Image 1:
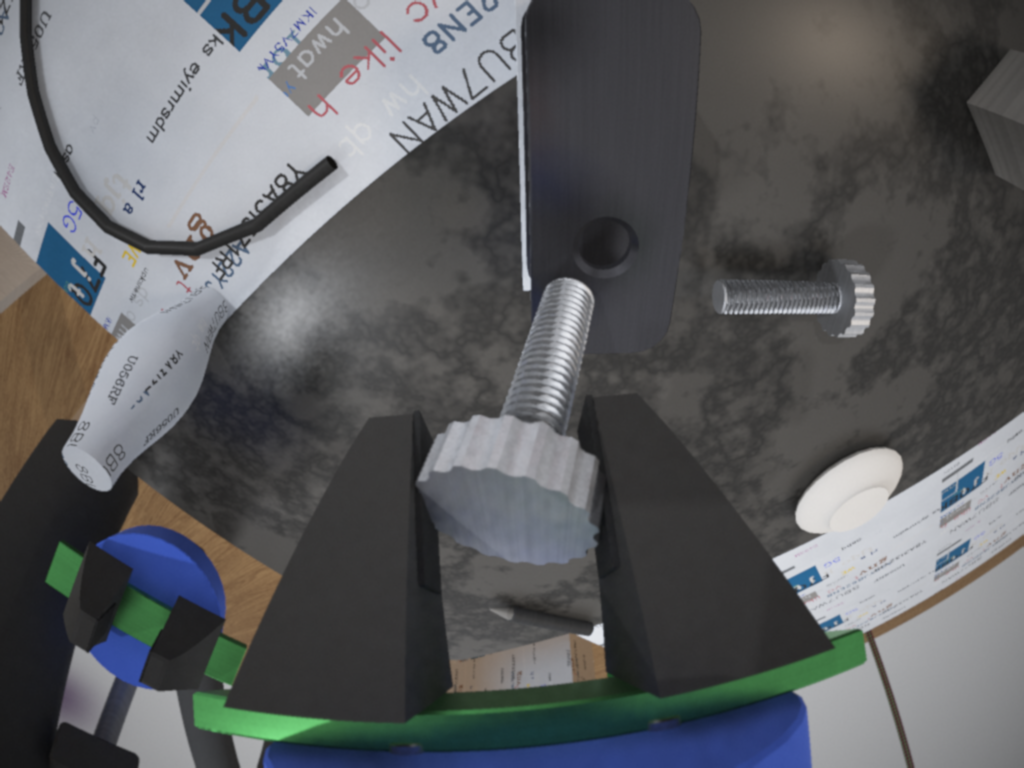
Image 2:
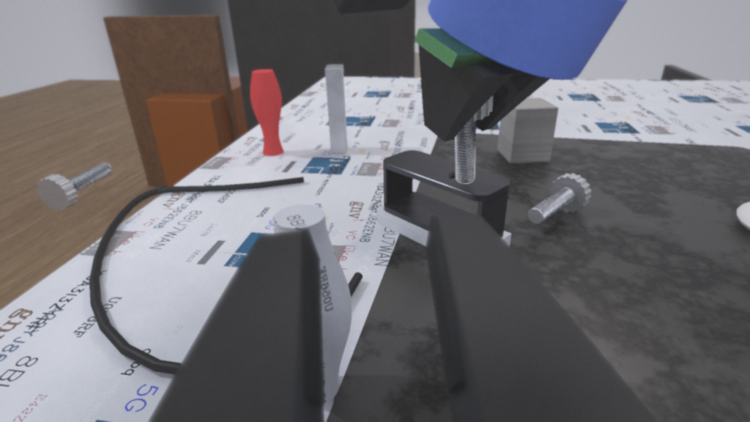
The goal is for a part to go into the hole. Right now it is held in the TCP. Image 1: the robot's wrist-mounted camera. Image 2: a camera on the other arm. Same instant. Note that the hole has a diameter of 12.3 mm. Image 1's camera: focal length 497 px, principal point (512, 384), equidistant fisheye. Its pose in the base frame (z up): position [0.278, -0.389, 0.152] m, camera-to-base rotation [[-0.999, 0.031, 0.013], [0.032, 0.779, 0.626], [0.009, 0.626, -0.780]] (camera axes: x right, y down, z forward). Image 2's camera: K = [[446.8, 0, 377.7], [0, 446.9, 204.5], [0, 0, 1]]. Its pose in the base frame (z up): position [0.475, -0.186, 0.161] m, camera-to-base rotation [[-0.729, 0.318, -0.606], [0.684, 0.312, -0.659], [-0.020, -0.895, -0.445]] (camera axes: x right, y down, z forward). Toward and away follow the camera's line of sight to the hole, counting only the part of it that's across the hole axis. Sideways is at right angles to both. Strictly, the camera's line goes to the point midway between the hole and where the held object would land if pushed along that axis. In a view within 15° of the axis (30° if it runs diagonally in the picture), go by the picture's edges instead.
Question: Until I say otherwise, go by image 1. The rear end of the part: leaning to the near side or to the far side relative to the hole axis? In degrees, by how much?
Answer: 2 degrees to the far side

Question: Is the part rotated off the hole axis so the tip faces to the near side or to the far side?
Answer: near side

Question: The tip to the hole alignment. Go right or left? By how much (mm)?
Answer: 11.5 mm right

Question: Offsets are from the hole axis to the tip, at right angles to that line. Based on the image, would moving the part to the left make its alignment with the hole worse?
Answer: Yes

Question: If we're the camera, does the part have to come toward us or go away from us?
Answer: toward us

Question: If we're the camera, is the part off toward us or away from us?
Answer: away from us

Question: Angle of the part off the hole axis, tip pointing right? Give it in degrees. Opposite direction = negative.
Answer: 16

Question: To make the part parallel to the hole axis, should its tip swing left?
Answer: yes

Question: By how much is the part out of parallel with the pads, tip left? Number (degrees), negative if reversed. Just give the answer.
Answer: -19

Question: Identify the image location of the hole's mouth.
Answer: (605, 248)

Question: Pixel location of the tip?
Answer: (568, 298)

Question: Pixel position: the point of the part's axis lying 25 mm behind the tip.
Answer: (547, 373)

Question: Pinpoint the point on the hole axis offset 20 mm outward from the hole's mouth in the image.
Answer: (623, 289)

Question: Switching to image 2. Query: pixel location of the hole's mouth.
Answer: (459, 176)

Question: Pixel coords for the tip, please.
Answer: (465, 178)

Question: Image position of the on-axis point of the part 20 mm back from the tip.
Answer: (465, 151)

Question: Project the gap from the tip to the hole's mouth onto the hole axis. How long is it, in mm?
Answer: 3.9 mm

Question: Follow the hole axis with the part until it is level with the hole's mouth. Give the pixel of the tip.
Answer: (464, 184)

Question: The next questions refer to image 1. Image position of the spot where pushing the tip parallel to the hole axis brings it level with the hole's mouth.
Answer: (567, 290)

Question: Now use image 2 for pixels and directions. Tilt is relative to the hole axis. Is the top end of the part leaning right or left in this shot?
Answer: Left.

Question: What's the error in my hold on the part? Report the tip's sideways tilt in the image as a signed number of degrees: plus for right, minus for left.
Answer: 3°

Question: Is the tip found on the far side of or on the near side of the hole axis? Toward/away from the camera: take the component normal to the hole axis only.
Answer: near side

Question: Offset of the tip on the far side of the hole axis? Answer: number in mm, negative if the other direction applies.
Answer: -13.2
